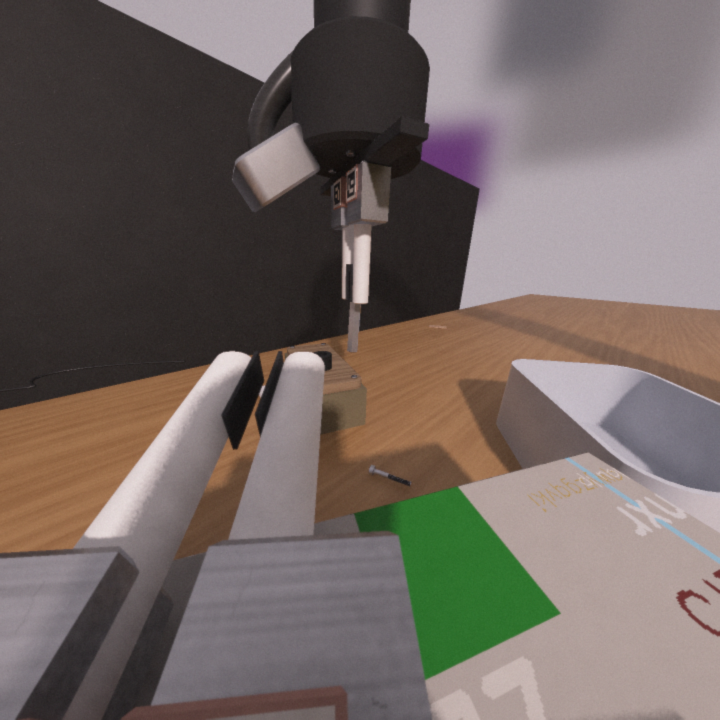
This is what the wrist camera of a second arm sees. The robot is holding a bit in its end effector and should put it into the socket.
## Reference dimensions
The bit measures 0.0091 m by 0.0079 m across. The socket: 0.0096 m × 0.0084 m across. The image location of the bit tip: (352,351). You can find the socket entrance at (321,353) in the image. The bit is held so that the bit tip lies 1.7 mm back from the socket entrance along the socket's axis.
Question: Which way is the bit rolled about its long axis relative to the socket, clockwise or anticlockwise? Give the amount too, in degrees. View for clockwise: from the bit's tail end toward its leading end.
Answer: Unclear from this view: probably between 10° clockwise and 32° anticlockwise. A closer look or another angle would help.

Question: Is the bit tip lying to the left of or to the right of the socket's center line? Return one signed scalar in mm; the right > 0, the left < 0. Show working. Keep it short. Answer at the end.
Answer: Leading end at (352,351), socket at (321,353)
Gap along the axis ≈ 1.7 mm
Pushed straight in, it lands at (352,353)
Its miss has a component of 30.4 px to the right
Scale that way ≈ 1.23 px/mm
Offset = 30.4 / 1.23 = 24.7 mm
Final answer: 24.7

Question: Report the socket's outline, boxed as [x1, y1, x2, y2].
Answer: [316, 352, 327, 355]

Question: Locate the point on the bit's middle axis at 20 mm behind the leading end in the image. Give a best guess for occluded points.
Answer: (353,327)

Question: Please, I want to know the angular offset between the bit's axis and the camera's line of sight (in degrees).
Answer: 72

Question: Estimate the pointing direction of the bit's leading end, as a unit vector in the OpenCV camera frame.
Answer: [-0.07, 0.93, 0.36]

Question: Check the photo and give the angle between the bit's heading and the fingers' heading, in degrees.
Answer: 3

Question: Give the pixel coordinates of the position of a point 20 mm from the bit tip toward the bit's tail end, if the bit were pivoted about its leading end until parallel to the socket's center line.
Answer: (352,327)
